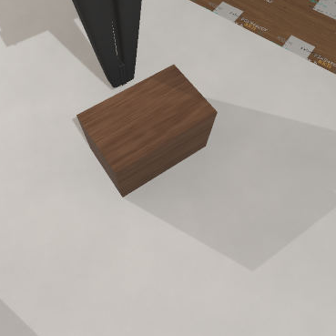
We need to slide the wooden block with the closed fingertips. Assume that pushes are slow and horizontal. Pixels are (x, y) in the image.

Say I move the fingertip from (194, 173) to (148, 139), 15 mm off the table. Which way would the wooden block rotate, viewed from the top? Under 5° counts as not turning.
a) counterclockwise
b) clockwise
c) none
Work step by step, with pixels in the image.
In the image, it goes mostly left.
The center of mass is at (147, 132). Projected to the push's height, it's at (147, 137).
The push's line passes through the center of mass.
Pushing left, through the center of mass, slides it with almost no turn.
Answer: c
